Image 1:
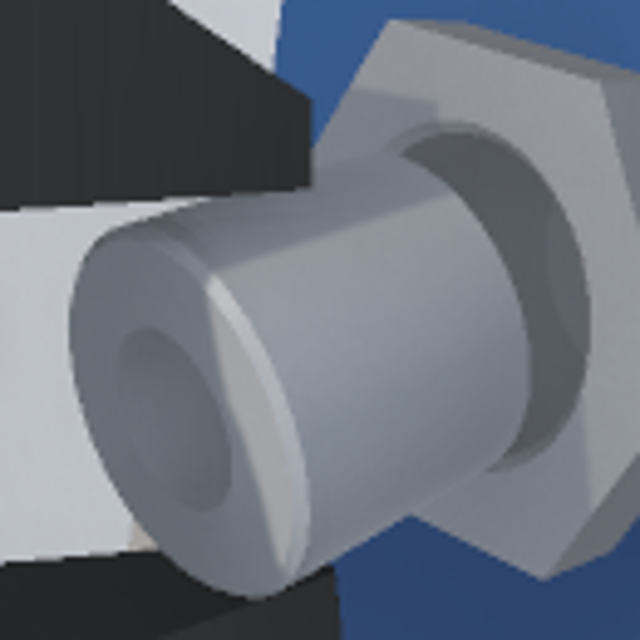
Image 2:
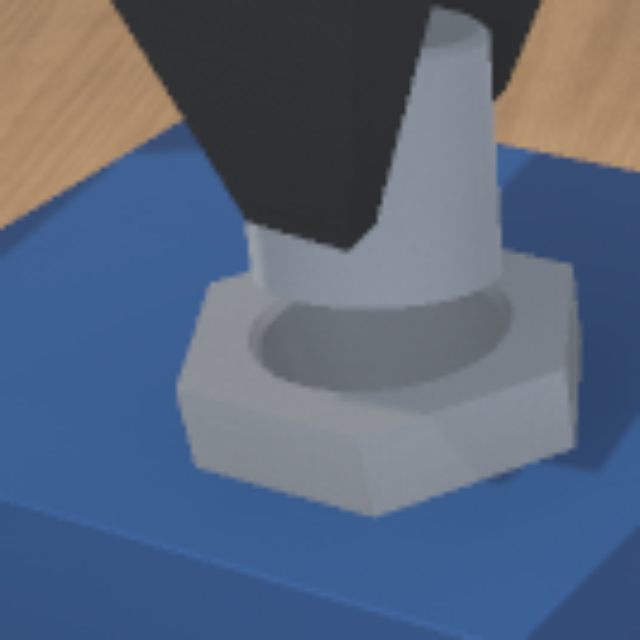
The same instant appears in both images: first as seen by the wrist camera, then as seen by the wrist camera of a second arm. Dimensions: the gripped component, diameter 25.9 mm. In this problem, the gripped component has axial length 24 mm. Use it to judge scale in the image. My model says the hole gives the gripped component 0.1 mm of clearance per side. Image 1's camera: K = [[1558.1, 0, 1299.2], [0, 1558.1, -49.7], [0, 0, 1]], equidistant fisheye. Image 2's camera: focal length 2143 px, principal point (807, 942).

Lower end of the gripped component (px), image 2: (378, 269)
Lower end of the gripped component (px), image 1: (403, 318)

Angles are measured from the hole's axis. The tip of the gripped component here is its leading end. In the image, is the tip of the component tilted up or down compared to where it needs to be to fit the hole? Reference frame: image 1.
up

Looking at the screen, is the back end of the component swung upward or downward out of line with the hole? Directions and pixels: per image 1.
downward

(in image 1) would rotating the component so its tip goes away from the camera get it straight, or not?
yes

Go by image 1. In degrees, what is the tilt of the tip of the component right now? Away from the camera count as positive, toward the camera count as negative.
-2°
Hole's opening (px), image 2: (381, 324)
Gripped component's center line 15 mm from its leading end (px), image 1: (263, 379)
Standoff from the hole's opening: 5.9 mm
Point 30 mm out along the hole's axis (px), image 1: (161, 345)
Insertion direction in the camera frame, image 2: [0.03, 0.72, 0.69]
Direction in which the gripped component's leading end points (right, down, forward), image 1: [0.21, -0.11, 0.97]
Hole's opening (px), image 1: (456, 298)
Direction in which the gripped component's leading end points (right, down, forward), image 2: [-0.02, 0.83, 0.56]
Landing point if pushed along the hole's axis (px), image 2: (388, 321)
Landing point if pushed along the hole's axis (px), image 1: (453, 309)
